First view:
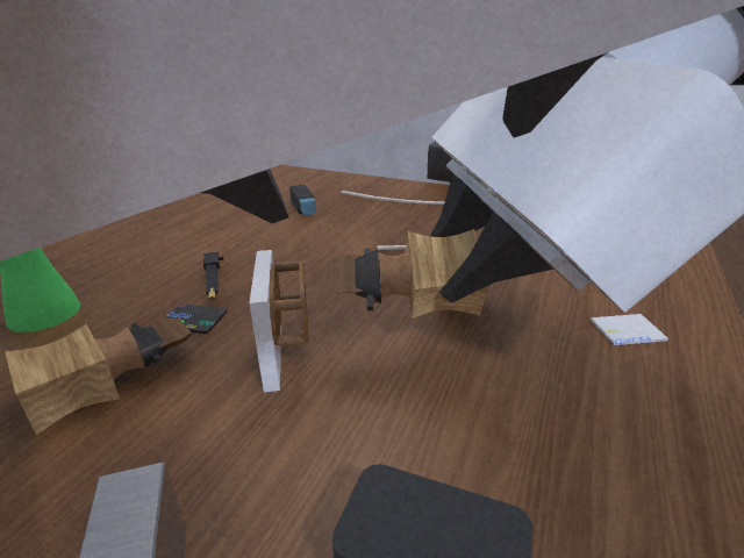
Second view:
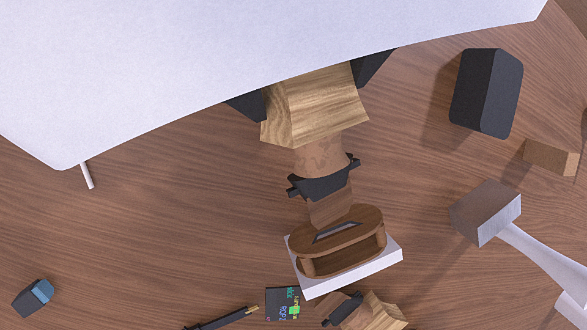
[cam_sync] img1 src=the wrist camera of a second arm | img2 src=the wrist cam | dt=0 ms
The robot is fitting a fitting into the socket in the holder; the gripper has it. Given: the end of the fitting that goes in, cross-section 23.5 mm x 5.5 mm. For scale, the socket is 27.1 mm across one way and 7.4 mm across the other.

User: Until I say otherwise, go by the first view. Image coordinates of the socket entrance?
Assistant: (305, 294)
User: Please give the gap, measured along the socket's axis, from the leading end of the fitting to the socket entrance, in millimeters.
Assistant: 11.4 mm
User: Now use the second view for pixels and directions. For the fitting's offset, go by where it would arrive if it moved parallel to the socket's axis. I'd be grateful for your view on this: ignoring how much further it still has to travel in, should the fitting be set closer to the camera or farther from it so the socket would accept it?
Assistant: farther
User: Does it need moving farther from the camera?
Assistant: Yes.
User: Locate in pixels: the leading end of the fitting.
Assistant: (330, 219)
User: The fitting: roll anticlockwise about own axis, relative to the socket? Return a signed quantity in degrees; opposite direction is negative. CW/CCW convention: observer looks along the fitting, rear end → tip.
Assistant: +23
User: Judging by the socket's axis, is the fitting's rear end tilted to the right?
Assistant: Yes
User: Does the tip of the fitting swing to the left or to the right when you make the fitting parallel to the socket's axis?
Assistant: Right
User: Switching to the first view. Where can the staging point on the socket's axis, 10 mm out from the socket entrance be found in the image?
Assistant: (325, 292)
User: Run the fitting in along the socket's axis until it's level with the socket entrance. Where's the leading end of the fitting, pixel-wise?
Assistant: (304, 279)
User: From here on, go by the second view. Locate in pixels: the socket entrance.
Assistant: (335, 230)
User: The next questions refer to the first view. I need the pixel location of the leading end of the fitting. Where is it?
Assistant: (327, 277)
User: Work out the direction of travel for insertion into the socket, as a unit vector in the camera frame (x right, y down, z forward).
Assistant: [-0.99, 0.08, -0.13]
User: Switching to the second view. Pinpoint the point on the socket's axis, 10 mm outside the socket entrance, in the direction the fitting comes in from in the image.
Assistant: (330, 213)
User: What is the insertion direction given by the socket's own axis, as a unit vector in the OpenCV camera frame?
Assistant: [0.30, 0.89, 0.35]
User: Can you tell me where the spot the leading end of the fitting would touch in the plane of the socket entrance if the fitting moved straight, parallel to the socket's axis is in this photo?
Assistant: (336, 239)
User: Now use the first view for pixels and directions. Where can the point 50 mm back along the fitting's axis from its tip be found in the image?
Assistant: (427, 273)
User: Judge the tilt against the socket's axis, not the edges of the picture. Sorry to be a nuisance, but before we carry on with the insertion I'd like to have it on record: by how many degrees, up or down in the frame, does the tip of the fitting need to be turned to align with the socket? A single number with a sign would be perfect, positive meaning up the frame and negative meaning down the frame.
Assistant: -3°
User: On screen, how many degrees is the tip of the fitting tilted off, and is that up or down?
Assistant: 3°, up
